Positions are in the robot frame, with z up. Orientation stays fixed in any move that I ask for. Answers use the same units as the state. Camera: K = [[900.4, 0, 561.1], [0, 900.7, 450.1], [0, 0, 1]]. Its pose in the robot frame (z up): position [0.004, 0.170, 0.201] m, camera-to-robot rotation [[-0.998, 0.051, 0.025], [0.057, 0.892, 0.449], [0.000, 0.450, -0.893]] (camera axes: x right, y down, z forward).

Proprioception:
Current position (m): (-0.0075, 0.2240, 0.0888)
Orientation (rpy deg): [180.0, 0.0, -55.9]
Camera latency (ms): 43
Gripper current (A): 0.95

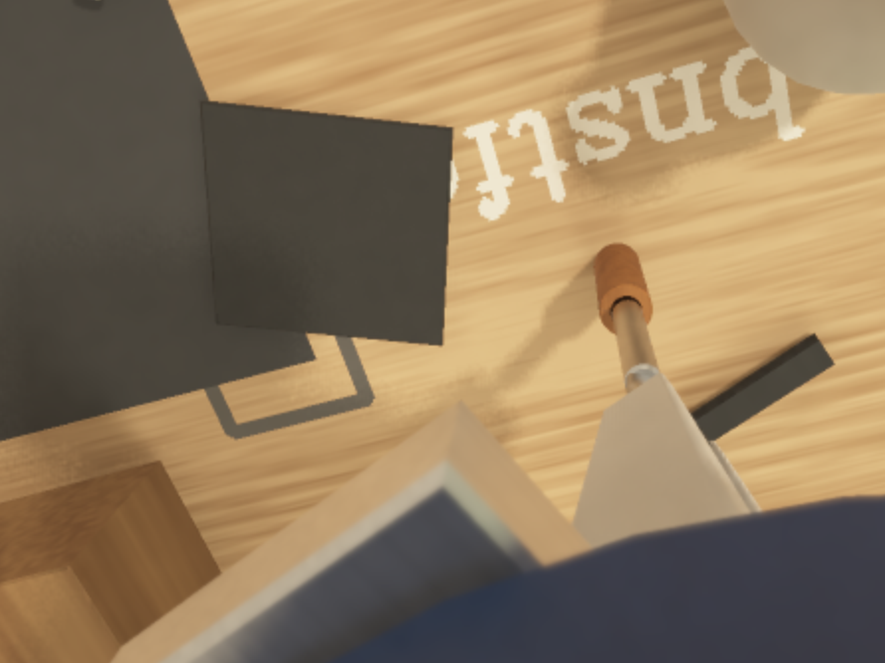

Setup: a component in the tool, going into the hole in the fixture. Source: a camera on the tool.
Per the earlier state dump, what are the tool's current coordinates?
(-0.0075, 0.2240, 0.0888)
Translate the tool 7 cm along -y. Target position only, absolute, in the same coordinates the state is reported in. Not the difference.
(-0.0075, 0.1540, 0.0888)
